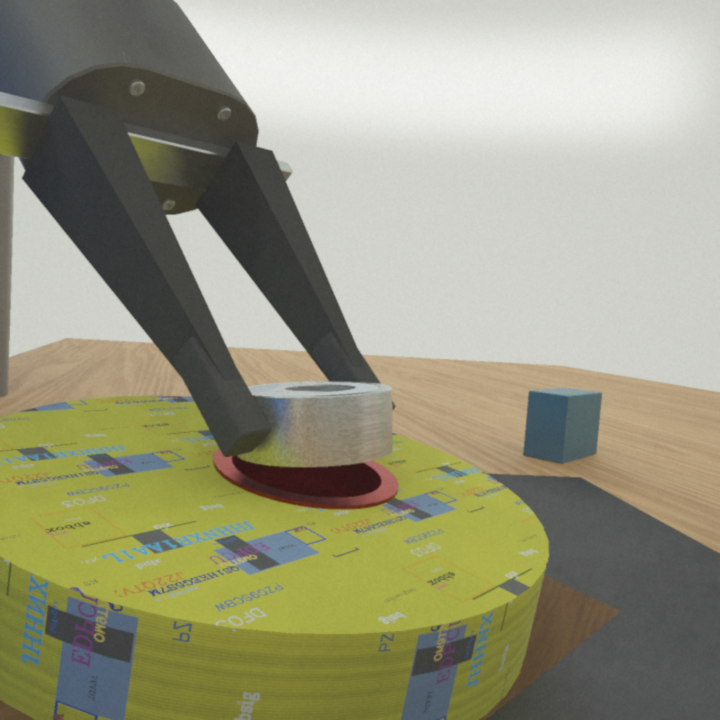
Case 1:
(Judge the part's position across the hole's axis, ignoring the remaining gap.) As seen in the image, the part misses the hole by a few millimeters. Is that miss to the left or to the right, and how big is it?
To the right, 1.3 mm
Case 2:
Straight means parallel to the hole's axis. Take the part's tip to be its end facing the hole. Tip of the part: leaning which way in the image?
Right
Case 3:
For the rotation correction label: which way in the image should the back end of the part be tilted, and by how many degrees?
Right, 11°
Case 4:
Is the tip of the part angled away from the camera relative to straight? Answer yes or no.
no
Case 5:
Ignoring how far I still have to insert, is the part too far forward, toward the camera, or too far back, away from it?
It's too far forward.
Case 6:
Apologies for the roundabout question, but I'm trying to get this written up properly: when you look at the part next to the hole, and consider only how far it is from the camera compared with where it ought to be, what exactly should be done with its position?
Move it farther from the camera
